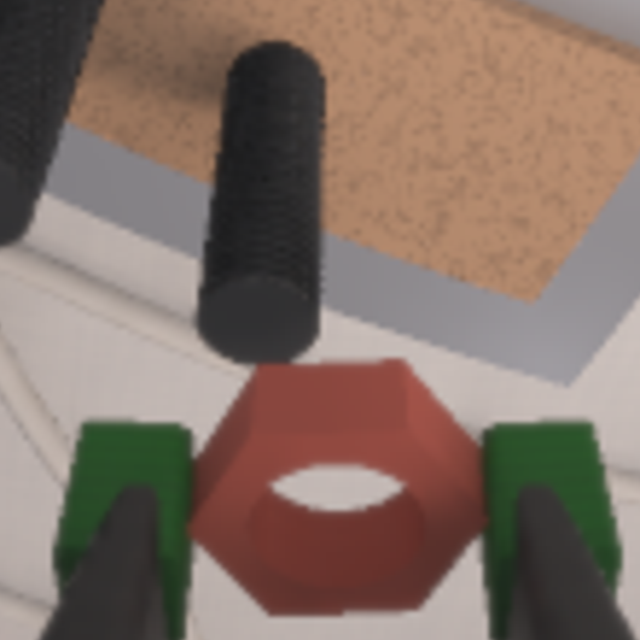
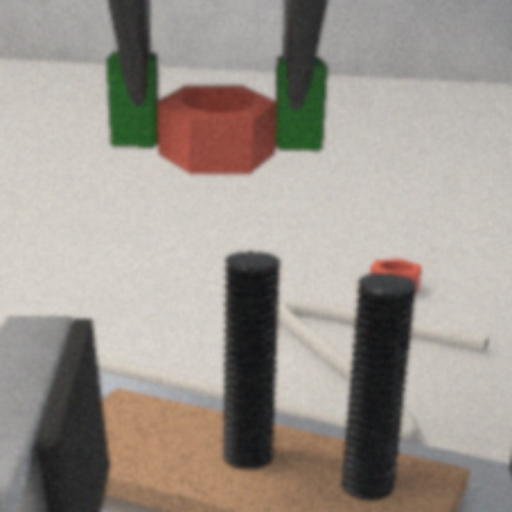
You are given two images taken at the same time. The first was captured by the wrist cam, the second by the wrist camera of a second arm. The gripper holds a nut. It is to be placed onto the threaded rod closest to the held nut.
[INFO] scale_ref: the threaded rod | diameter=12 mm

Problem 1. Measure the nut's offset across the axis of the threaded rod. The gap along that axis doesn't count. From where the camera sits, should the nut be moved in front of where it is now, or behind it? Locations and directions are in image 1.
behind
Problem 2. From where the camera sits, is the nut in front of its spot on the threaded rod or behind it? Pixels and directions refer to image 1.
in front
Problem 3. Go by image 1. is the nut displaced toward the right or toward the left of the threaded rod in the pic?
toward the right
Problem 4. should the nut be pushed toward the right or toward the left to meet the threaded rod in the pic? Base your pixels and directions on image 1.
toward the left
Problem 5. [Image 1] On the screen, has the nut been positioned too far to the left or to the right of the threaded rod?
It has been positioned too far to the right.
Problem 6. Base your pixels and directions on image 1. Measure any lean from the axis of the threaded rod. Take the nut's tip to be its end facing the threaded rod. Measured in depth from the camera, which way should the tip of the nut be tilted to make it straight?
Toward the camera
